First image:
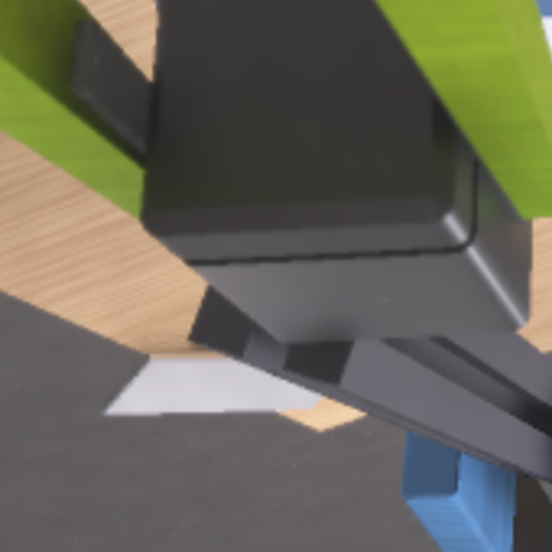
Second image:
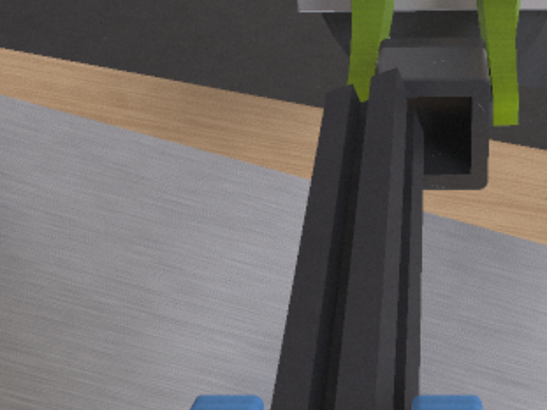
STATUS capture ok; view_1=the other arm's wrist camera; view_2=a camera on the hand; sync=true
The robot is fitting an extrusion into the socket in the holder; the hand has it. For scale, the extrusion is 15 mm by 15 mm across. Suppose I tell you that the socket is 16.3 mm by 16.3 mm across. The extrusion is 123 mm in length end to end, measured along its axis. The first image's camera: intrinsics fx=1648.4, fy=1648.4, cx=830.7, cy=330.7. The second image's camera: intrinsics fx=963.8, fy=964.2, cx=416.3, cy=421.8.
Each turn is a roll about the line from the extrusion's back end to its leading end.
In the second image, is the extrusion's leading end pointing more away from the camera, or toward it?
Away
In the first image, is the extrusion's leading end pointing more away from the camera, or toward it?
Toward
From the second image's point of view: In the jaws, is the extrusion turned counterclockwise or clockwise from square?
Counterclockwise
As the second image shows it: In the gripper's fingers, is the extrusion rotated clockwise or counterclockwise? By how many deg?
Counterclockwise, 20 deg
